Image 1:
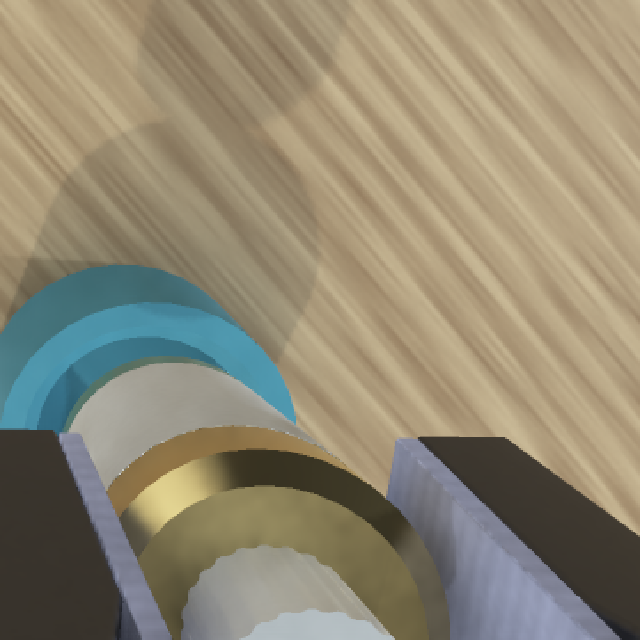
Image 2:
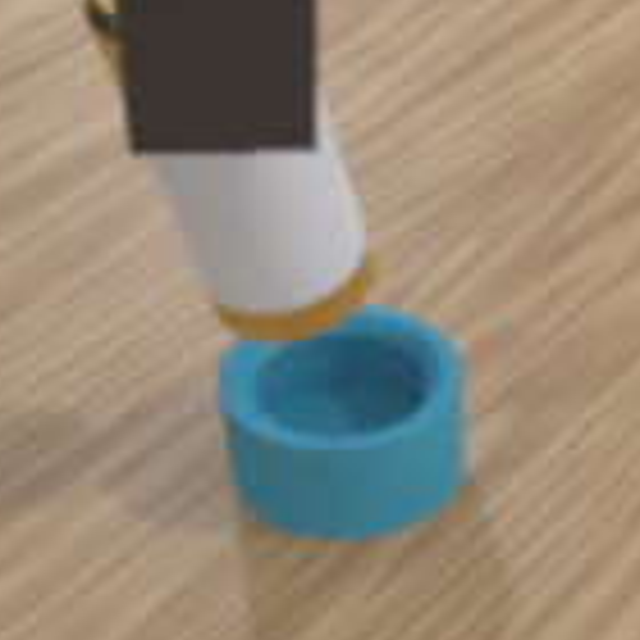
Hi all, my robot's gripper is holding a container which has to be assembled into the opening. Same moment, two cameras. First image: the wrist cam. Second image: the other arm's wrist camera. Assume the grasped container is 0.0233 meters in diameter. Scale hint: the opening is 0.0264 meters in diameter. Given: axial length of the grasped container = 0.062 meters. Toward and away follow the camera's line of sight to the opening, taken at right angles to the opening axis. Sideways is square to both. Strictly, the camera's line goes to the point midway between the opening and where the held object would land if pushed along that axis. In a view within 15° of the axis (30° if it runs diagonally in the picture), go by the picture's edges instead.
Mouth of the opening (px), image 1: (146, 445)
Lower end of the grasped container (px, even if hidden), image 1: (166, 461)
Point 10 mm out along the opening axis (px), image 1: (167, 481)
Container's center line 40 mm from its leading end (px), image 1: (241, 583)
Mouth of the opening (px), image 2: (340, 373)
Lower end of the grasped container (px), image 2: (296, 293)
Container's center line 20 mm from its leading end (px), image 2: (253, 179)
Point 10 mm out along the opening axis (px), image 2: (334, 316)
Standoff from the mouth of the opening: 16 mm
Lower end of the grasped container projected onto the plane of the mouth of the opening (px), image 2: (307, 385)
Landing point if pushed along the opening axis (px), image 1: (134, 404)
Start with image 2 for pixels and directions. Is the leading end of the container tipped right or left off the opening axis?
Right
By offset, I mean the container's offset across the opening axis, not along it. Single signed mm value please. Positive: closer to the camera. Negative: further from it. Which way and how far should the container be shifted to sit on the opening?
-2
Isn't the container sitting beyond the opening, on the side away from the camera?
No
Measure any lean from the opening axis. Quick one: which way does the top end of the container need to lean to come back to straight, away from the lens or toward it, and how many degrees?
Away from the lens, 8°
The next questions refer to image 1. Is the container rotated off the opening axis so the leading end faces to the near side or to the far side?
Far side
